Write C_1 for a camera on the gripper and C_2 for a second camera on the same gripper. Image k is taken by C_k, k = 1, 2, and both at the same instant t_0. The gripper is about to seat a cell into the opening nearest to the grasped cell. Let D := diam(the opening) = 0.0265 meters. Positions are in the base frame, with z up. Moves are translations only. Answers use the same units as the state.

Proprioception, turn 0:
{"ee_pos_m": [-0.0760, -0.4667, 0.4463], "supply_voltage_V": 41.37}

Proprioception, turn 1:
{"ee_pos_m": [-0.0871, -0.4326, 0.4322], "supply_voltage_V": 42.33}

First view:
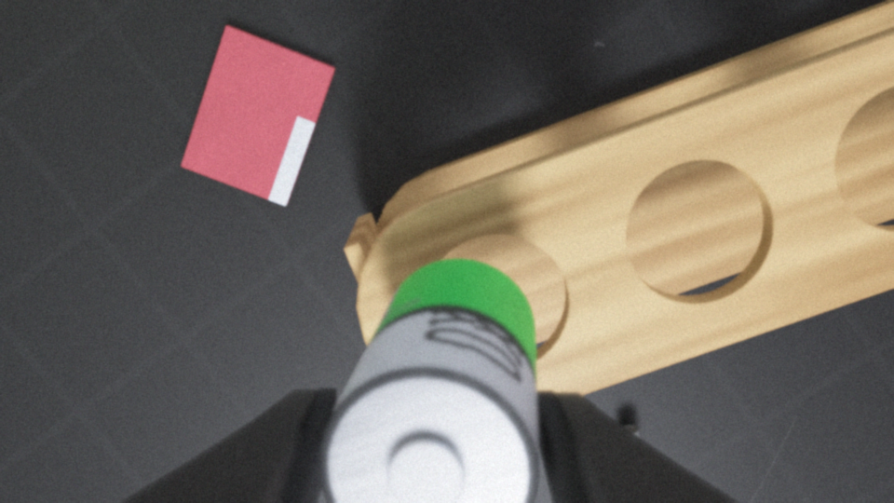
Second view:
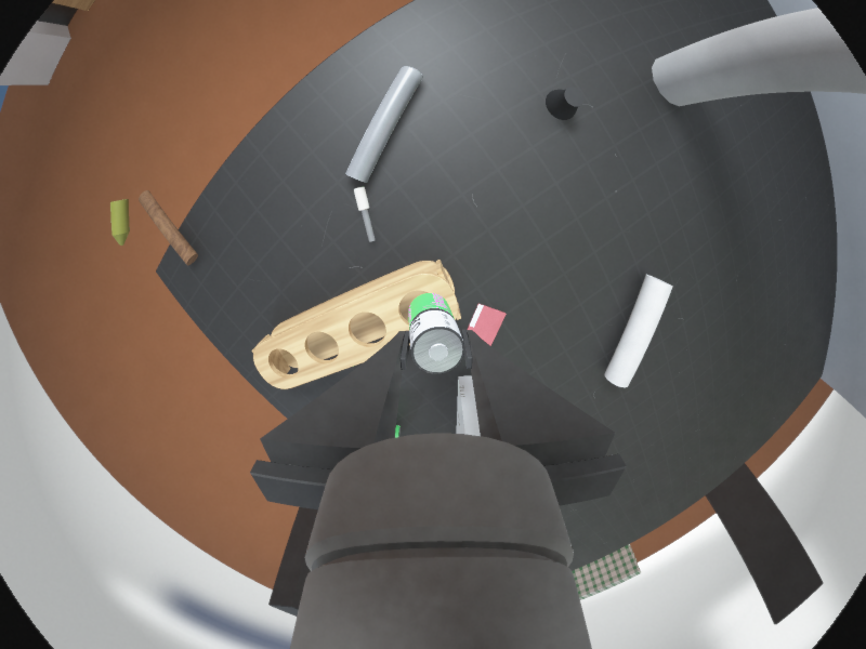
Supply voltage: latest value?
42.33 V

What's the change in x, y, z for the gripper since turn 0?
[-0.0111, 0.0341, -0.0141]
